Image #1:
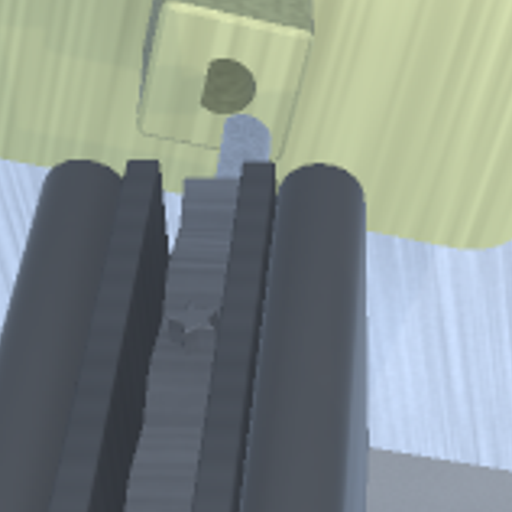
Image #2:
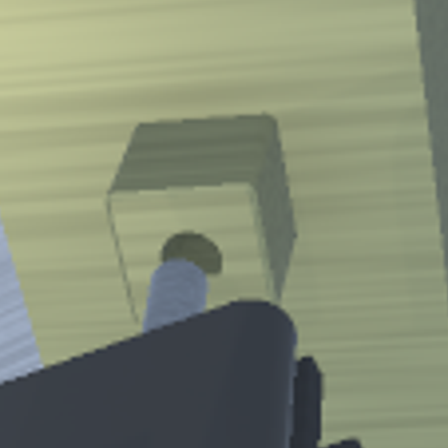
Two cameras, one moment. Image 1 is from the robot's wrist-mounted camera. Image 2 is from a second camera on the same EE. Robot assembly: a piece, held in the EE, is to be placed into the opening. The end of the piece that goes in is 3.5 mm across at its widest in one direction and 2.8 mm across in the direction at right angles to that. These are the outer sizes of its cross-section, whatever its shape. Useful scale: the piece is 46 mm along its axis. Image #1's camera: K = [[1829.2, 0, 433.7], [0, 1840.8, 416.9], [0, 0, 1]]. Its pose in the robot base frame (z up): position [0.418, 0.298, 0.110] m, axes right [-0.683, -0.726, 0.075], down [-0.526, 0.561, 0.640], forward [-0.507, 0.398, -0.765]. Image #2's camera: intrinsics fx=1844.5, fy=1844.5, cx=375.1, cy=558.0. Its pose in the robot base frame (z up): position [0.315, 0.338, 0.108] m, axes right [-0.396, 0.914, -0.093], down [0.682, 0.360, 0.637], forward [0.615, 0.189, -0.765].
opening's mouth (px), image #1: (224, 86)
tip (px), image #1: (243, 137)
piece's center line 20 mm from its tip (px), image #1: (211, 349)
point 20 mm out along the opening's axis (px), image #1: (219, 269)
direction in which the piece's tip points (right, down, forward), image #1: [0.01, -0.68, 0.73]
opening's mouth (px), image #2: (191, 259)
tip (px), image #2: (179, 282)
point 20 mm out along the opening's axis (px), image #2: (131, 443)
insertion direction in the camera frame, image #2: [0.09, -0.64, 0.77]
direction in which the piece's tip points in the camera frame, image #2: [0.01, -0.68, 0.73]
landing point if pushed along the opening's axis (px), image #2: (193, 241)
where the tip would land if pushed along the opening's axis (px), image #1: (243, 96)

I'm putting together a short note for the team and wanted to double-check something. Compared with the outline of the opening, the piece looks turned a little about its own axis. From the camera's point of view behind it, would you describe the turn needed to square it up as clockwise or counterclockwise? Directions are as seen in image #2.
Clockwise

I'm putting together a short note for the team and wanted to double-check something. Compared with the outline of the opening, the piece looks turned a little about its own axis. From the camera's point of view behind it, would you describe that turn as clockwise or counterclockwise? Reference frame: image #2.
Counterclockwise

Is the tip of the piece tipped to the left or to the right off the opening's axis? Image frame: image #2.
left

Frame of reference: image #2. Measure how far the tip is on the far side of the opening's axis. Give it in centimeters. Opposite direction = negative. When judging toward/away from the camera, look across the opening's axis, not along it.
-0.1

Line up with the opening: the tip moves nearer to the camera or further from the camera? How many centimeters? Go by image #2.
further, 0.1 cm

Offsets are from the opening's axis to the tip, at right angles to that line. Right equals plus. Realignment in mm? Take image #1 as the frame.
-1 mm

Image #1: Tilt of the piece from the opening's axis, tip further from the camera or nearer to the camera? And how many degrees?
nearer, 3 degrees

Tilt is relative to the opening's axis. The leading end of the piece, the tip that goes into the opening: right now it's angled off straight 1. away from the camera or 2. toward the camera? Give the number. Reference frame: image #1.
2
